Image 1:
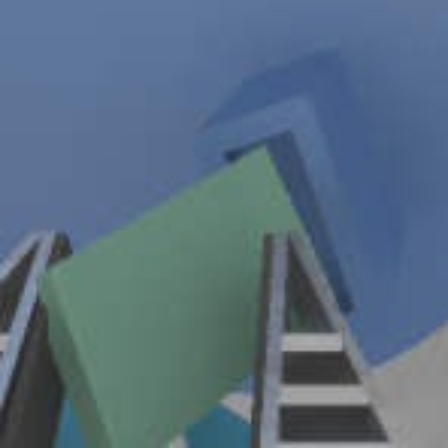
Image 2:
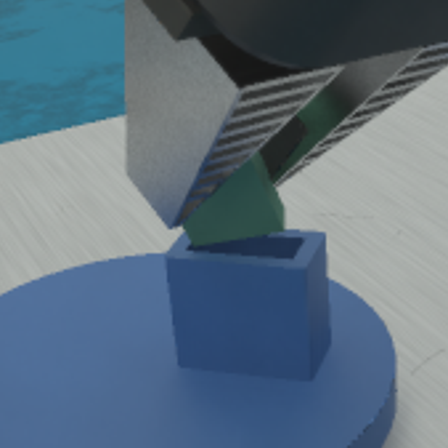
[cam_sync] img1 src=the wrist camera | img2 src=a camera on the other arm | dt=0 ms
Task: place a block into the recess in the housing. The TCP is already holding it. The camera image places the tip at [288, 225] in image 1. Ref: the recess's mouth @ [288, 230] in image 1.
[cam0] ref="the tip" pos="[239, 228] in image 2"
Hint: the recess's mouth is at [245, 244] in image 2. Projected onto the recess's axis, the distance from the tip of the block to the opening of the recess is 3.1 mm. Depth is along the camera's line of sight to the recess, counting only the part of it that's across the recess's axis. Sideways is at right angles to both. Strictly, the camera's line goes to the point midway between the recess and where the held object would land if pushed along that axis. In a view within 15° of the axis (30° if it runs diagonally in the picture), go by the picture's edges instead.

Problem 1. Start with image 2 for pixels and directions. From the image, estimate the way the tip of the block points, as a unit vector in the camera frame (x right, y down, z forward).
[0.17, 0.56, 0.81]

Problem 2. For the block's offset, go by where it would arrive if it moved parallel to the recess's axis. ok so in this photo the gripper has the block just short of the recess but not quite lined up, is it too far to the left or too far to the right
too far to the left

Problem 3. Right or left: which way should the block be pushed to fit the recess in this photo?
It should be pushed to the right.

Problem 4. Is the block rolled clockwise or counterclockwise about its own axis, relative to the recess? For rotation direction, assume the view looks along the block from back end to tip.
Counterclockwise

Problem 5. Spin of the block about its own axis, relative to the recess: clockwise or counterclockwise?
Counterclockwise

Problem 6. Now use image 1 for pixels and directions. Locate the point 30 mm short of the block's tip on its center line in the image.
[107, 351]

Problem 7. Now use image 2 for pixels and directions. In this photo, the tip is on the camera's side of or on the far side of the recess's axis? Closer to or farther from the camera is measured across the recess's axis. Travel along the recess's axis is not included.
Far side

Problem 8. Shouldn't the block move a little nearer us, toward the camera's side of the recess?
Yes

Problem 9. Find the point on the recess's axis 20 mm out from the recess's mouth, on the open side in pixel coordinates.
[238, 161]

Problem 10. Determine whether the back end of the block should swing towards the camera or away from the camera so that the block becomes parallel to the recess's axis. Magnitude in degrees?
Away, 28.4°

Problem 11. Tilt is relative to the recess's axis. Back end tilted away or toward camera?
toward

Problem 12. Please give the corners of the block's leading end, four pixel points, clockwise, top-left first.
[198, 226], [282, 212], [282, 231], [198, 245]

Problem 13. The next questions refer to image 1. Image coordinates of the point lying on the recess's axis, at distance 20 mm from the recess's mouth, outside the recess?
[254, 304]

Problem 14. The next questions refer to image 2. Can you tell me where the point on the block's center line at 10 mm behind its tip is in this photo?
[226, 203]

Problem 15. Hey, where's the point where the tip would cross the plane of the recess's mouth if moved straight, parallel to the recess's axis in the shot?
[240, 241]

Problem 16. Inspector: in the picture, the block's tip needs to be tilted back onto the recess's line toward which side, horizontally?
Left

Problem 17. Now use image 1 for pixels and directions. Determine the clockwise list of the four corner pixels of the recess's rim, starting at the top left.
[223, 152], [292, 129], [355, 311], [284, 334]

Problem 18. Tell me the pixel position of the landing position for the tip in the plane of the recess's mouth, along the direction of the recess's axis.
[293, 216]

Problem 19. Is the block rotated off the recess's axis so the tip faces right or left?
Right

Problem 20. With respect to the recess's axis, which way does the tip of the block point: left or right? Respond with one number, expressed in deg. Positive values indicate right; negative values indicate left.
24.1
